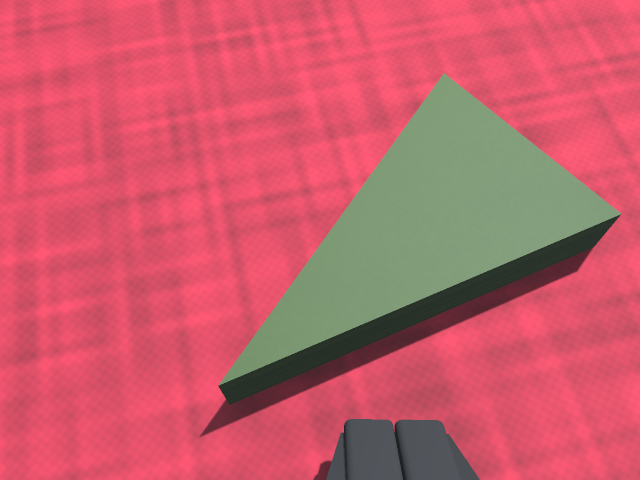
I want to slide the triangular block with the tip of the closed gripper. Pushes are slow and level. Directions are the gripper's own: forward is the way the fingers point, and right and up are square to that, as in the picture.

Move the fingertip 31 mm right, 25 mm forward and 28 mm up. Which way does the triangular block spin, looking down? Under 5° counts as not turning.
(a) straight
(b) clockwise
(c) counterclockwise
c
